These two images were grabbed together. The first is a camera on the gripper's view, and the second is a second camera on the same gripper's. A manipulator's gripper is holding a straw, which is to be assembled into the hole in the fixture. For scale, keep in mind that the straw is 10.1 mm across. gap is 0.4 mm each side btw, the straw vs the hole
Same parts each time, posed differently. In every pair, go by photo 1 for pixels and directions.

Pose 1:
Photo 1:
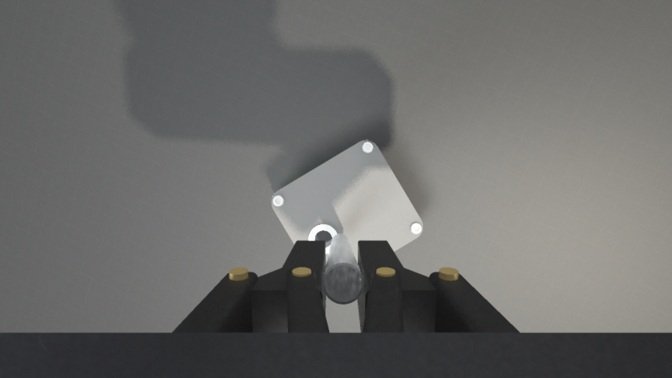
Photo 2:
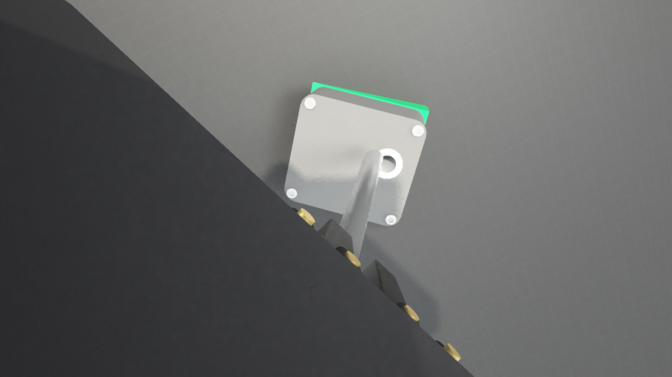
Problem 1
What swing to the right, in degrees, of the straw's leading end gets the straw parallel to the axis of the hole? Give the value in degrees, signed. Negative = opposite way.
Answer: 0
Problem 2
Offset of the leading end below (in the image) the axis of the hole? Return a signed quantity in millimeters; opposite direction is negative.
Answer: 0
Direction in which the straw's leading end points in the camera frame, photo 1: [0.00, 0.05, 1.00]

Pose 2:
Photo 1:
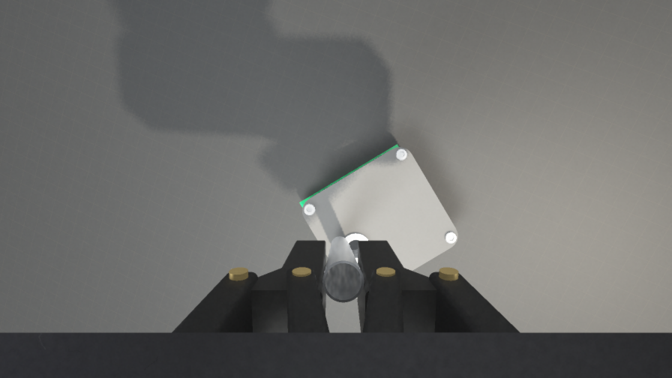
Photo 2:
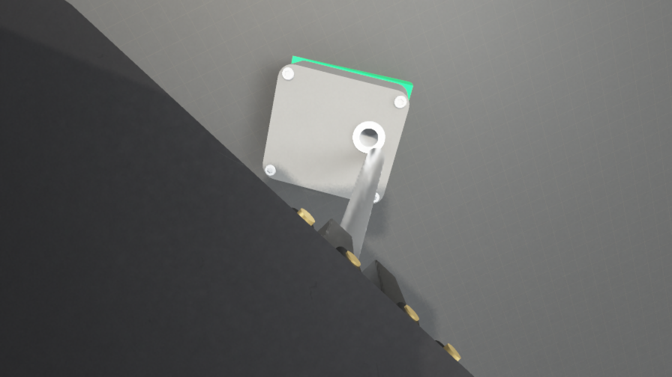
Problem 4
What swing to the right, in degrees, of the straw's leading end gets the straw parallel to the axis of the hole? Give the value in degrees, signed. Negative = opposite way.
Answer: 0
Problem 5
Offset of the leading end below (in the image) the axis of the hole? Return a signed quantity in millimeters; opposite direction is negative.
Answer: -3
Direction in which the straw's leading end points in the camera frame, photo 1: [0.00, 0.06, 1.00]

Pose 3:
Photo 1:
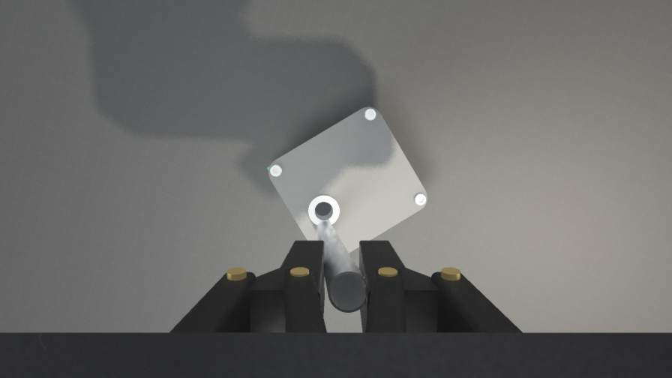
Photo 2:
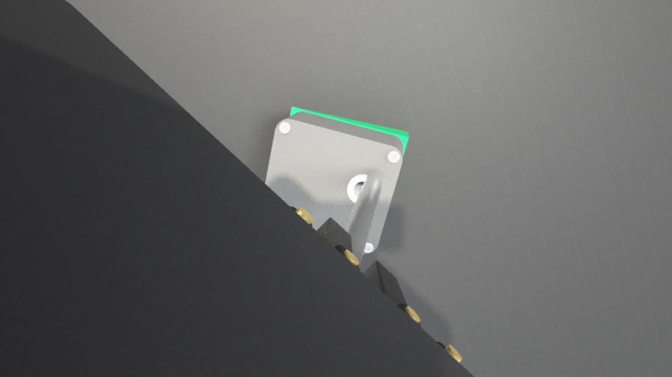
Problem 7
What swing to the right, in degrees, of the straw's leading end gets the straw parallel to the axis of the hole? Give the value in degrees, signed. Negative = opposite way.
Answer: 1
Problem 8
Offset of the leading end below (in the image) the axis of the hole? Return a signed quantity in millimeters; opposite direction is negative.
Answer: 11
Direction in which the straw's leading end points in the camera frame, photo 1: [-0.07, -0.01, 1.00]

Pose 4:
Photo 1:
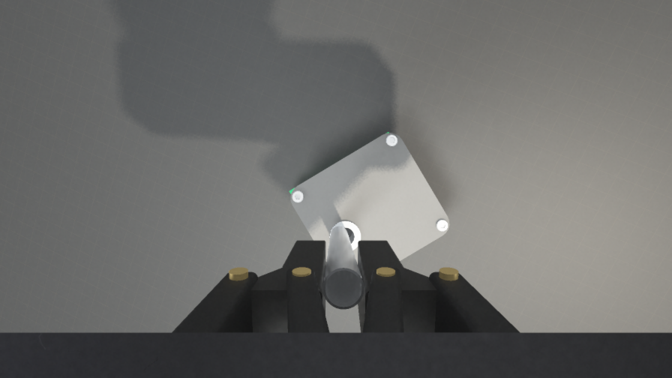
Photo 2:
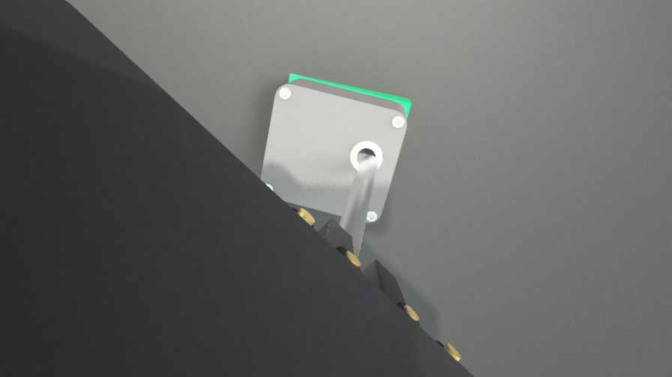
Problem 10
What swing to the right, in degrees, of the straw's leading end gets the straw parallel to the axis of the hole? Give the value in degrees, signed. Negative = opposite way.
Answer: 0
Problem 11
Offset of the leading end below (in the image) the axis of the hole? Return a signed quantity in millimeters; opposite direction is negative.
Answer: -1
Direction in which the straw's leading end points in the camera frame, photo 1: [0.00, 0.01, 1.00]

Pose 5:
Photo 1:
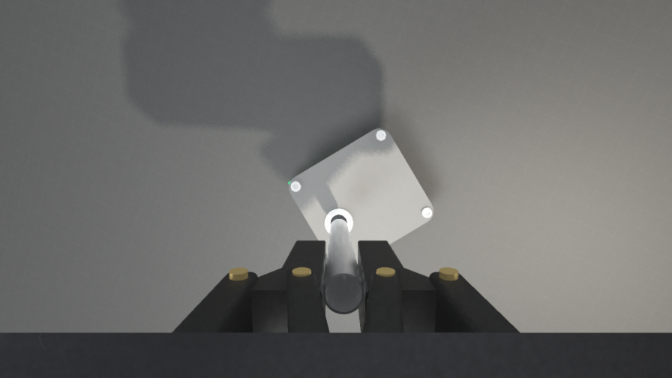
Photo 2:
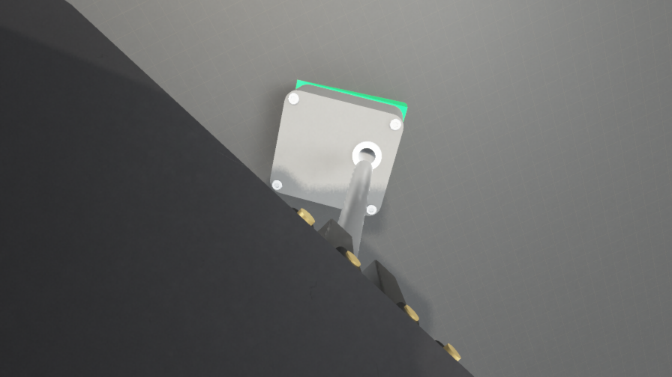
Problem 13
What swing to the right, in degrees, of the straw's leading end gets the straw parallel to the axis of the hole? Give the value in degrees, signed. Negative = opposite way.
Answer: 0
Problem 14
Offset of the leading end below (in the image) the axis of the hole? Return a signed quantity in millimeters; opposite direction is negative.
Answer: 0
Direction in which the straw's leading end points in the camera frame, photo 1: [0.00, -0.02, 1.00]

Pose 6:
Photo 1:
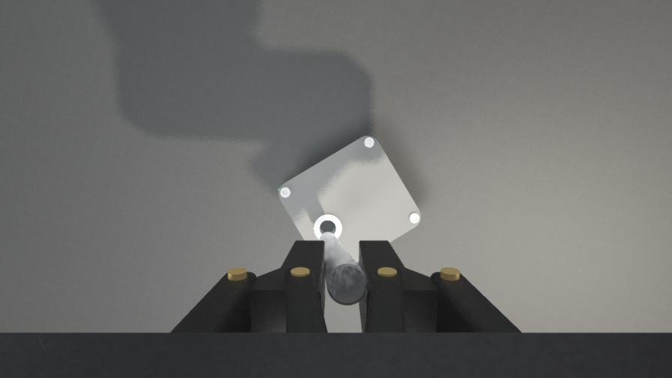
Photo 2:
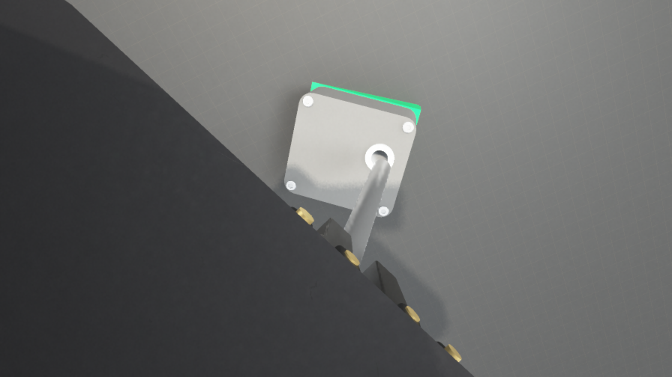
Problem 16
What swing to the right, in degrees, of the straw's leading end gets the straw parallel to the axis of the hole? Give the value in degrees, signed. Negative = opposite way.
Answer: 2
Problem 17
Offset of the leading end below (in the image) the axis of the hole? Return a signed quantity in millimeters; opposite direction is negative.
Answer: 5
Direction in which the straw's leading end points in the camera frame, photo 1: [-0.05, 0.04, 1.00]
